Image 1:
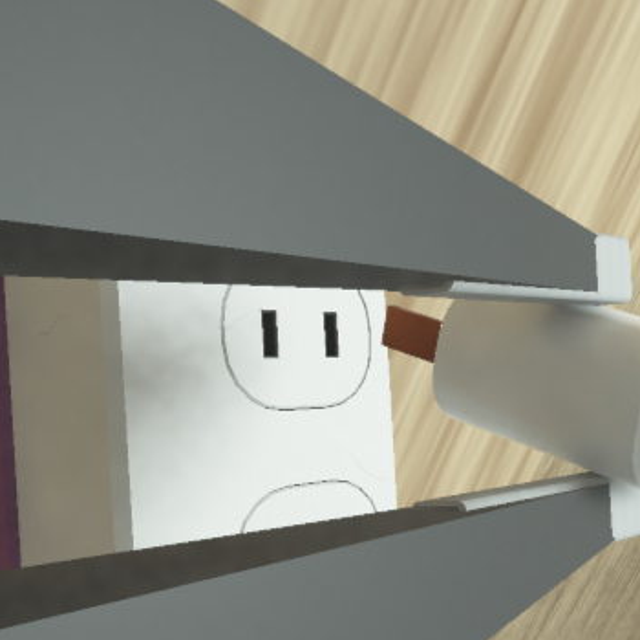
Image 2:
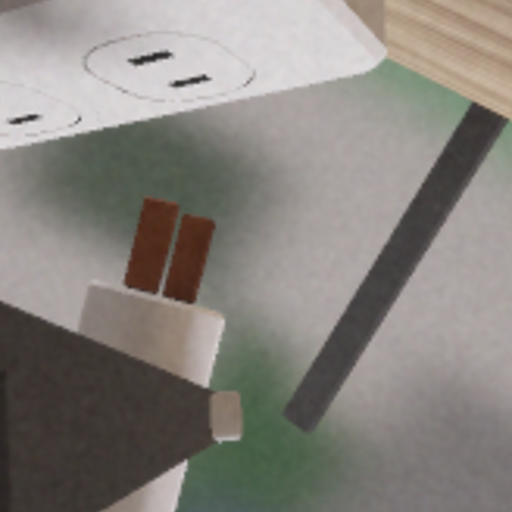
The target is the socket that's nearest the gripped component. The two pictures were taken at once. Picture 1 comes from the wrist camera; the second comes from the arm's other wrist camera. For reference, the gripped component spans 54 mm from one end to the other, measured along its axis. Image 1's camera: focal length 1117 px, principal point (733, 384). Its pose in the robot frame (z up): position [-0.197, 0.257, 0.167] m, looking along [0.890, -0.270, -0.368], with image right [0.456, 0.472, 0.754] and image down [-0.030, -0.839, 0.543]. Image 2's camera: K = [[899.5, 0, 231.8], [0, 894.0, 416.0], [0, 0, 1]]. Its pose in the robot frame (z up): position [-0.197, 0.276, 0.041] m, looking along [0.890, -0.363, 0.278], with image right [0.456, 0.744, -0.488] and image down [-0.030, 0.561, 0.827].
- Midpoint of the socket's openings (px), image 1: (301, 334)
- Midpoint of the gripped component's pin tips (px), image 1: (416, 325)
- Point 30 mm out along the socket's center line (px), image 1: (440, 320)
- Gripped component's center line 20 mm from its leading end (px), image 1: (510, 356)
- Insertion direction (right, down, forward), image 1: [-0.89, 0.05, 0.46]
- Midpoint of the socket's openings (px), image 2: (170, 70)
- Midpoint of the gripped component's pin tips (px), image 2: (181, 208)
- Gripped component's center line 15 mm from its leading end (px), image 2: (160, 293)
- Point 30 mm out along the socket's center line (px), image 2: (177, 246)
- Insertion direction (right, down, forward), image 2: [-0.04, -1.00, -0.01]
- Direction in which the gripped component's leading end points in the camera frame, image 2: [0.26, -0.96, -0.11]
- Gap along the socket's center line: 23.2 mm
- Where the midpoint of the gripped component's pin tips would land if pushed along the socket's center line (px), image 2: (176, 74)
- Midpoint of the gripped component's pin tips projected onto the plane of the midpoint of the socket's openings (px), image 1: (312, 335)

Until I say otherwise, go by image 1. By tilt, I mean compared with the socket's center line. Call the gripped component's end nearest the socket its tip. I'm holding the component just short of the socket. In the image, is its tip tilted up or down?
Up

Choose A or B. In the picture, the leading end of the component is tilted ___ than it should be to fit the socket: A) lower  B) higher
B

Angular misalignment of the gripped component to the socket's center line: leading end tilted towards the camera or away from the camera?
Away

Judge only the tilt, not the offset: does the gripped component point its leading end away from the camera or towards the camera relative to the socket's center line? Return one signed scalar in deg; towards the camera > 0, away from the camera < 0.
-4.7

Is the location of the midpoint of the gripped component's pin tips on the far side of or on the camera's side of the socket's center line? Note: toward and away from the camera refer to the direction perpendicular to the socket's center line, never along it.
Far side

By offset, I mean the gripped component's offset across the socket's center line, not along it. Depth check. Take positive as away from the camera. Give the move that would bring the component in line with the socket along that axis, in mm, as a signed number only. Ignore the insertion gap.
-2.2

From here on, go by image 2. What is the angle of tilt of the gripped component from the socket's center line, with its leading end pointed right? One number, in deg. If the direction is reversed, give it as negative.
+16.8
